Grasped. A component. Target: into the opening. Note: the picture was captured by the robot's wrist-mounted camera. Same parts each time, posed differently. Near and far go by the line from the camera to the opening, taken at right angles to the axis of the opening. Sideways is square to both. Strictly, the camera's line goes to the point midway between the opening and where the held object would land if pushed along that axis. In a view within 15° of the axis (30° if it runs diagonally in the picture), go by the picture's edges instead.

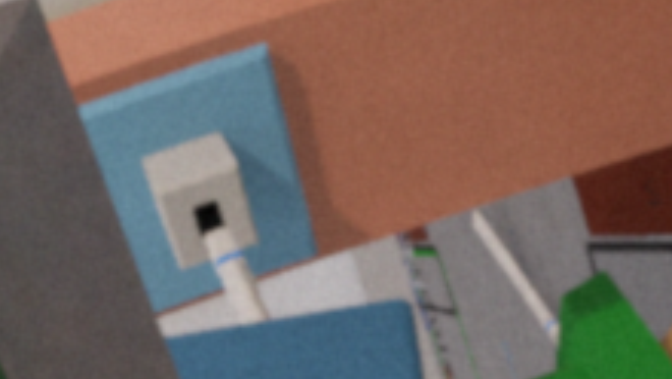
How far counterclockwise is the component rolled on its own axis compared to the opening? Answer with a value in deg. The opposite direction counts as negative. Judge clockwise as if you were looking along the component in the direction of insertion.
0
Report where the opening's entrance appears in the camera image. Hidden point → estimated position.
(209, 219)
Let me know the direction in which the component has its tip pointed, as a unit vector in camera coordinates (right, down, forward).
[-0.26, -0.64, 0.72]

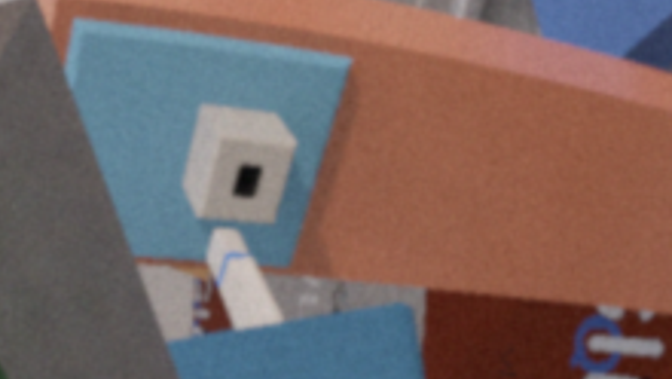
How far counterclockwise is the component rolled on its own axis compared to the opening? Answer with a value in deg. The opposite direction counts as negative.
-1
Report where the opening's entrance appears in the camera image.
(247, 181)
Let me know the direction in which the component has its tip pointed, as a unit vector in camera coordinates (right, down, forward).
[-0.26, -0.64, 0.73]

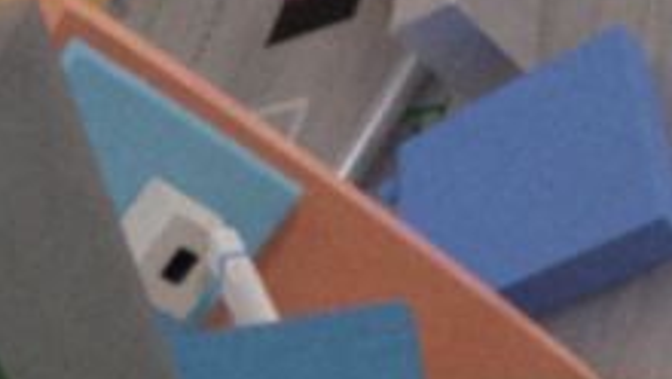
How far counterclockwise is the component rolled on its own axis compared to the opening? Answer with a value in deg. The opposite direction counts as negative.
35
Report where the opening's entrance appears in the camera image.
(179, 266)
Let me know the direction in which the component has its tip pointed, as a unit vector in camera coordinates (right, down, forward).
[-0.26, -0.64, 0.72]

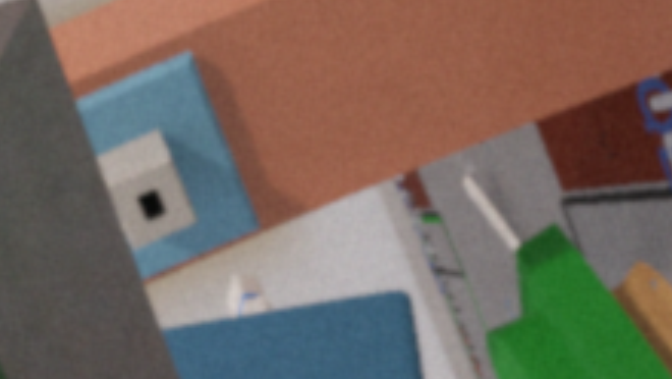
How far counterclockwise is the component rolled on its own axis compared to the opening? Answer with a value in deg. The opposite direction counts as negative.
-31
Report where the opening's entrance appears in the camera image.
(151, 205)
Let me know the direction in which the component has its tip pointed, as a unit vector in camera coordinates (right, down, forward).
[-0.20, -0.54, 0.82]

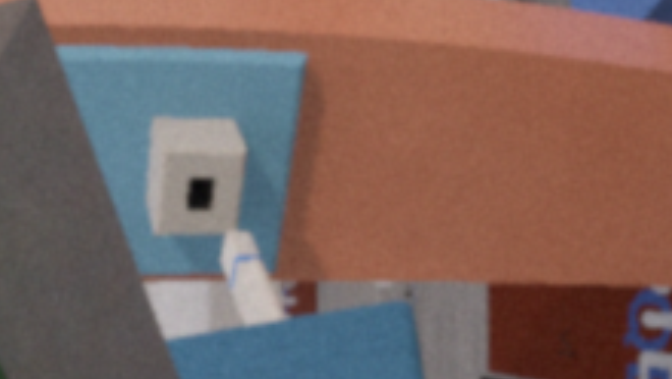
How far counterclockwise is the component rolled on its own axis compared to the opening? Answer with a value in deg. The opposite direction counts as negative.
-3
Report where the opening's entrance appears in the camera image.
(200, 194)
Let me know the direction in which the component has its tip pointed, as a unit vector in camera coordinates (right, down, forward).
[-0.21, -0.64, 0.74]

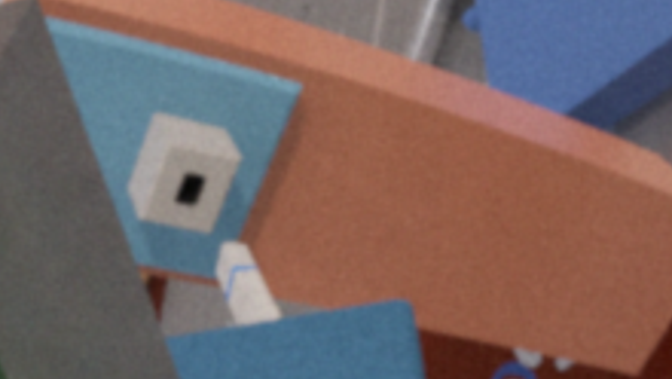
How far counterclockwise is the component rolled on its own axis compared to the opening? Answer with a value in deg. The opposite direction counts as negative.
9
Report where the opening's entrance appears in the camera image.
(190, 189)
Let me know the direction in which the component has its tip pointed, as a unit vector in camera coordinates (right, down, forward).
[-0.23, -0.61, 0.76]

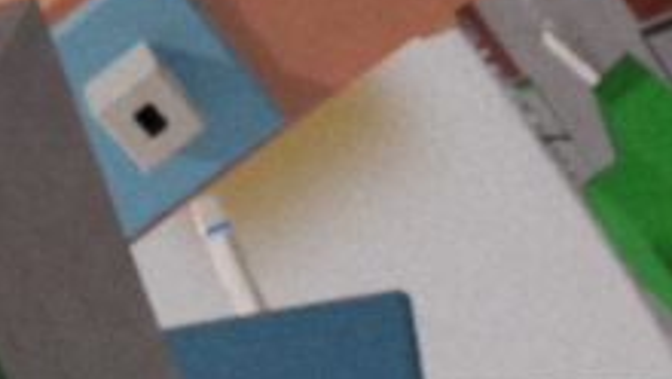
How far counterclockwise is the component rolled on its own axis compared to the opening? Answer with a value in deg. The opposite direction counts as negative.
-21
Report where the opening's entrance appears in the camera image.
(151, 120)
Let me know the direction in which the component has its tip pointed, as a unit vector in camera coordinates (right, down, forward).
[-0.29, -0.70, 0.65]

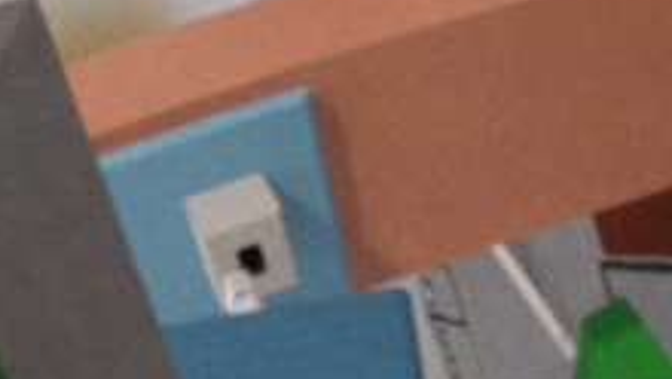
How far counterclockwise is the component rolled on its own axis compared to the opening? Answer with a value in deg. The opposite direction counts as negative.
-12
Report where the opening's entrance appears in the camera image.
(251, 261)
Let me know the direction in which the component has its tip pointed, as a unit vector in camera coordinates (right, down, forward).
[-0.22, -0.54, 0.81]
